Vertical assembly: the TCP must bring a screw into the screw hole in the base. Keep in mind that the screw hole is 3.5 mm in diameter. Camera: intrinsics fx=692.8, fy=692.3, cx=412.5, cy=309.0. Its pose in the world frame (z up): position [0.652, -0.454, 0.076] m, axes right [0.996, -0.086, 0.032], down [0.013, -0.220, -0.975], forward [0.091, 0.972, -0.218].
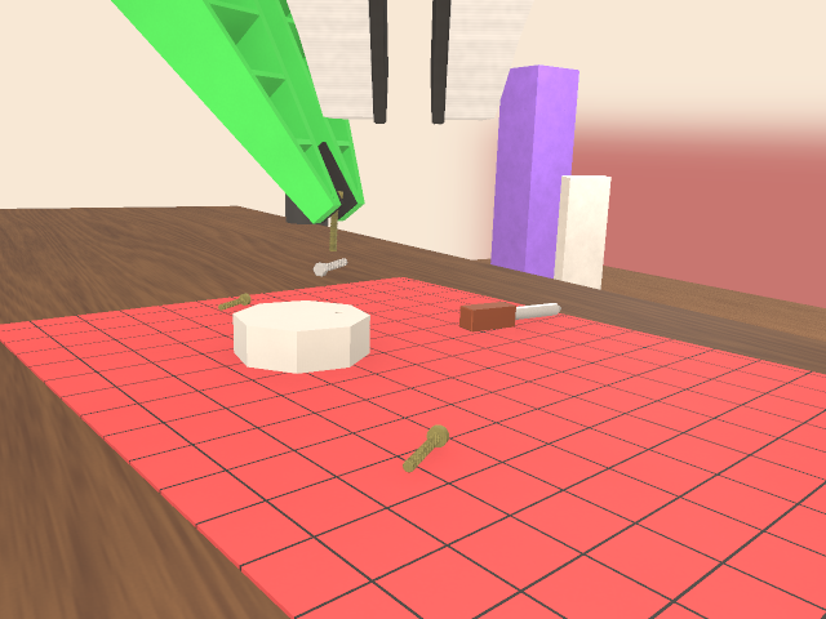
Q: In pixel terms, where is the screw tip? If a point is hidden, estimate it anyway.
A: [332, 250]
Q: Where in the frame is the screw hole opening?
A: [339, 312]
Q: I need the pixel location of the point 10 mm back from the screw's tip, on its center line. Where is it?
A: [334, 224]
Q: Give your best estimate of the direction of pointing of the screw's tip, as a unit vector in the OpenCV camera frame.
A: [-0.07, 0.97, 0.25]
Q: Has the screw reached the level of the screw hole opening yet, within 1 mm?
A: No
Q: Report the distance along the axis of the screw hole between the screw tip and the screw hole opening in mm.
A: 24.5 mm
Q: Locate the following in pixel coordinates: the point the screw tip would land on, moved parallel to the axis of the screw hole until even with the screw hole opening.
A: [332, 313]
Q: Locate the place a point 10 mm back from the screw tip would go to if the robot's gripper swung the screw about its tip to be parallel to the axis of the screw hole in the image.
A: [333, 224]
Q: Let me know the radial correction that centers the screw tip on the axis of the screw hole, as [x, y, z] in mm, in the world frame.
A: [2.4, 3.0, 0.0]
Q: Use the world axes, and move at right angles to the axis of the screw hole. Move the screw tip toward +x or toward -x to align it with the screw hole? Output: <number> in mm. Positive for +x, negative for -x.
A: 2.4
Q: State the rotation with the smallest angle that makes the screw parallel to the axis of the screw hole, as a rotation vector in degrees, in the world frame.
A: [-2, -2, 0]
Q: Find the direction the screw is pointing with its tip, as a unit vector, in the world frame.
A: [-0.03, 0.03, -1.00]
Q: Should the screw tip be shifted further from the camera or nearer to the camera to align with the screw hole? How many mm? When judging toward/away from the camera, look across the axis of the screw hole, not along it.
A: Unclear from this view: somewhere between 2.0 mm nearer and 8.0 mm further. I'd look again from closer, or from another side.
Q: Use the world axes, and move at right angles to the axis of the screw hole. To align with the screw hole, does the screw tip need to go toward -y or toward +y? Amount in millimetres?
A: Can't tell exactly from this view: probably between 1.0 mm +y and 11.0 mm +y. A closer look or another angle would help.
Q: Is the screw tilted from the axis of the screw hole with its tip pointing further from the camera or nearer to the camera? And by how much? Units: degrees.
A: Can't tell exactly from this view: somewhere between 30° nearer and 8° further. I'd look again from closer, or from another side.
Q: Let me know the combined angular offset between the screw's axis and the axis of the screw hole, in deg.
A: 3°
